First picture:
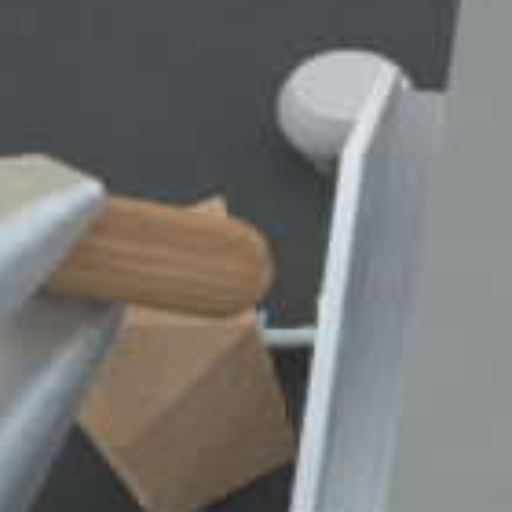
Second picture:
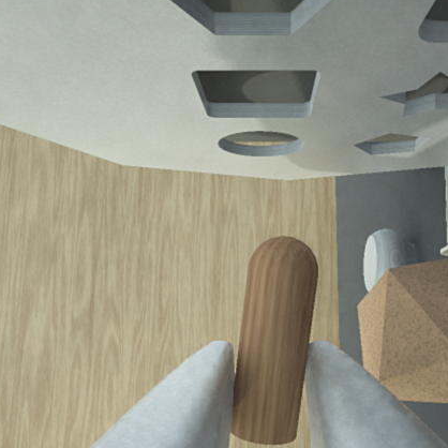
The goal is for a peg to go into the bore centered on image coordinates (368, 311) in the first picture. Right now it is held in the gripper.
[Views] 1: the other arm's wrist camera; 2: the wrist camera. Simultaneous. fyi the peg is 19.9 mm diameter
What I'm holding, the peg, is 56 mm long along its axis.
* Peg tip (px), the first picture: (270, 276)
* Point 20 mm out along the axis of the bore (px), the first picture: (259, 301)
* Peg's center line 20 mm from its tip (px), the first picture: (166, 258)
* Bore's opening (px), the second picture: (260, 145)
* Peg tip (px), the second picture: (287, 236)
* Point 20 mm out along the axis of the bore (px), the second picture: (261, 229)
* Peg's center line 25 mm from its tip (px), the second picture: (276, 325)
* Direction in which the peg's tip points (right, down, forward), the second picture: [0.12, -0.99, -0.10]
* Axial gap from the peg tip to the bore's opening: 20.8 mm
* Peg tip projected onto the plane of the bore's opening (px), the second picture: (287, 160)
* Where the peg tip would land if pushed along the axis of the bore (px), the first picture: (378, 286)

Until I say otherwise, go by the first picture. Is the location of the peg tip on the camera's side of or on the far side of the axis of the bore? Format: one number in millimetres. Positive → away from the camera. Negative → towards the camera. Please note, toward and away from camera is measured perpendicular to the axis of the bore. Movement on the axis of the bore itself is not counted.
14.9

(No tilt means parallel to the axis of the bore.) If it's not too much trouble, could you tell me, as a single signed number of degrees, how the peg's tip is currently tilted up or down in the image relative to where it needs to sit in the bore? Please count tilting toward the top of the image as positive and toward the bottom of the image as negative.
-4.8°

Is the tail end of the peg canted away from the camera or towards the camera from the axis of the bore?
Towards

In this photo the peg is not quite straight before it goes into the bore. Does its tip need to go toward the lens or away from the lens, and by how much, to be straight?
Toward the lens, 5.4°
